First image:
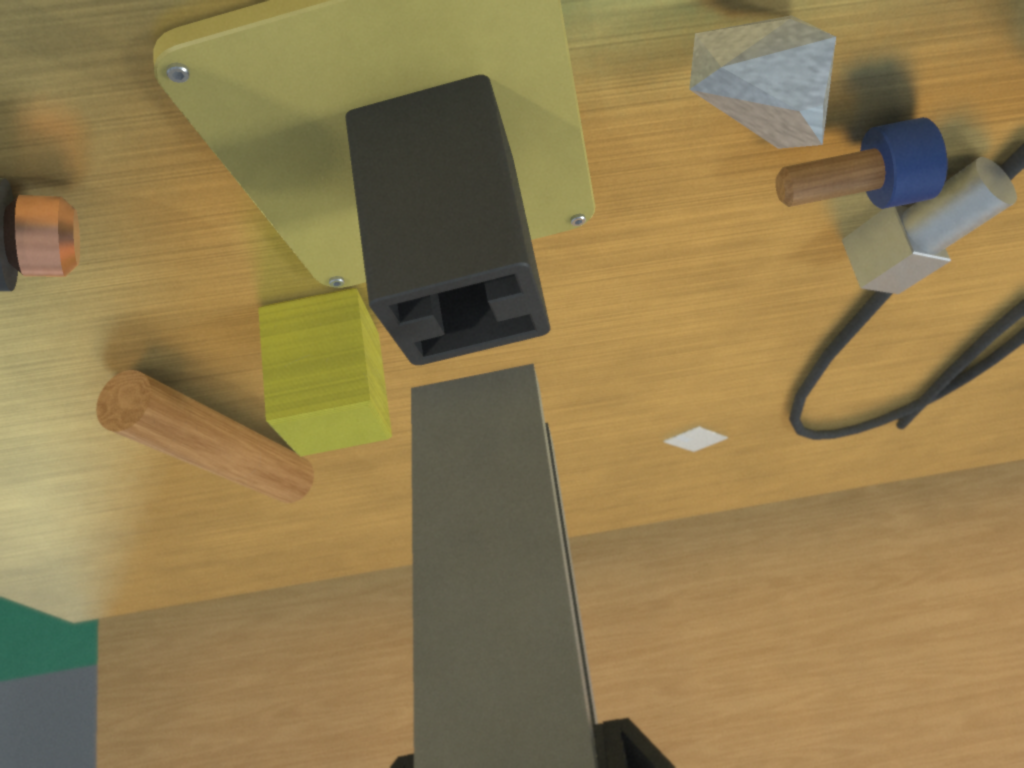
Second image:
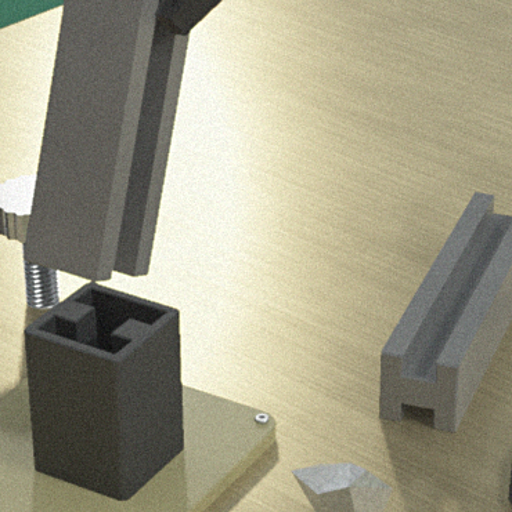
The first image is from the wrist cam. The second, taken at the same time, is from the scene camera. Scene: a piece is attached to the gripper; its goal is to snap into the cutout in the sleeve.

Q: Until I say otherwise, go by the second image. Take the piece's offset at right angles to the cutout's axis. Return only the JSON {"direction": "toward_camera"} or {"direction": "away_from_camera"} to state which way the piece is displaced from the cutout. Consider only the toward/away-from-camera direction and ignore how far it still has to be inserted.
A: {"direction": "toward_camera"}
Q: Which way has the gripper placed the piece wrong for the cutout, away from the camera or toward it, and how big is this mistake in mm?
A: Toward the camera, 4.6 mm.
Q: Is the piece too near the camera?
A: Yes
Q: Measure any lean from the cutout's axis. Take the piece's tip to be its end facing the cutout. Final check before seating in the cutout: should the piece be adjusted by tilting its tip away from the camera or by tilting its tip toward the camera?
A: It should be adjusted by tilting its tip 18° away from the camera.
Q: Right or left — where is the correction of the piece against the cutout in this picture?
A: Right
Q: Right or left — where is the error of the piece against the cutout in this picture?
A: Left
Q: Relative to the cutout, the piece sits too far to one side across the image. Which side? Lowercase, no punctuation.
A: left
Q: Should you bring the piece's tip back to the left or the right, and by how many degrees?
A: The right, 12°
